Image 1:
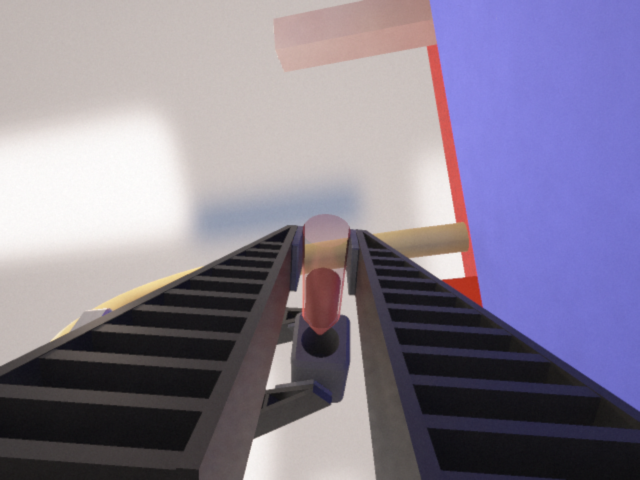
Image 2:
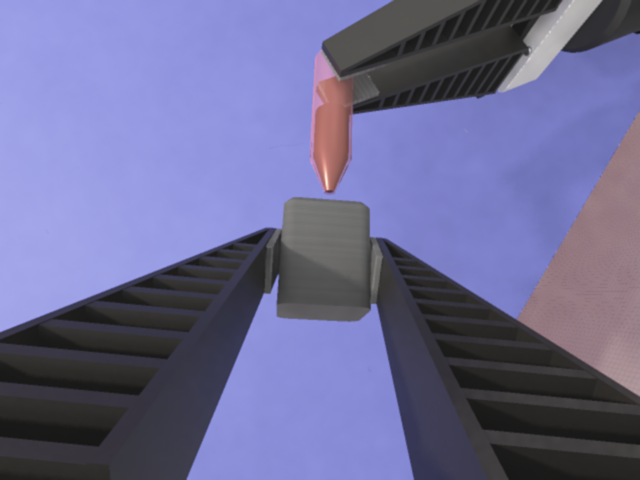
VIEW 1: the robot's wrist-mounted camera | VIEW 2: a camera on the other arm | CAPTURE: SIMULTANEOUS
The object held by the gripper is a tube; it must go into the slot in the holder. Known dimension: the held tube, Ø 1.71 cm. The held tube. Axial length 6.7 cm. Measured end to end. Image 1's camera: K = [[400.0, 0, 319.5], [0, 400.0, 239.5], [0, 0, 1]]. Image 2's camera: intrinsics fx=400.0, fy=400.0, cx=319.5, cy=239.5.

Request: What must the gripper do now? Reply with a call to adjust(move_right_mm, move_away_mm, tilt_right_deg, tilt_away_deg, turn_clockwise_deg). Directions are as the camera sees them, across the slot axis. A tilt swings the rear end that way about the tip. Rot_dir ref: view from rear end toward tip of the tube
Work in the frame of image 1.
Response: adjust(0.5, 0.0, 0, 0, 0)

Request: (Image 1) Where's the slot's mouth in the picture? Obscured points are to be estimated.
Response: [320, 340]

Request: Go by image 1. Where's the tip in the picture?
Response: [320, 330]

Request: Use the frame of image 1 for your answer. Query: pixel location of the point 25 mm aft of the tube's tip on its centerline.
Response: [322, 299]

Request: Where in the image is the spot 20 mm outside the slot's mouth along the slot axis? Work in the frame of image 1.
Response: [322, 316]

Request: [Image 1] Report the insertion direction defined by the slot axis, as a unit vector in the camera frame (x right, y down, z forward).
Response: [-0.04, 0.71, 0.71]

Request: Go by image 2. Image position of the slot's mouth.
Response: [328, 212]

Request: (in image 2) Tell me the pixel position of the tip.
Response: [329, 192]

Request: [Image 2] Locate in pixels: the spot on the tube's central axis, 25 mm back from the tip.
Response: [331, 138]

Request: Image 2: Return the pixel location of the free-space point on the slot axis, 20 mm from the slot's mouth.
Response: [330, 167]

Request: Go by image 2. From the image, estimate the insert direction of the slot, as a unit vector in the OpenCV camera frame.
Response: [-0.03, 0.93, -0.36]

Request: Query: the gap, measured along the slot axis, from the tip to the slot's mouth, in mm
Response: 8

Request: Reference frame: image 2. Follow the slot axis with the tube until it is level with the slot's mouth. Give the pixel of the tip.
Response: [329, 212]

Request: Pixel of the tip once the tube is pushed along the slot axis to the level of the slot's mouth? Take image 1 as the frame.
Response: [319, 340]

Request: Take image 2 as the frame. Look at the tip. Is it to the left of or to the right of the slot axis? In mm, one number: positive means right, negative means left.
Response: 0
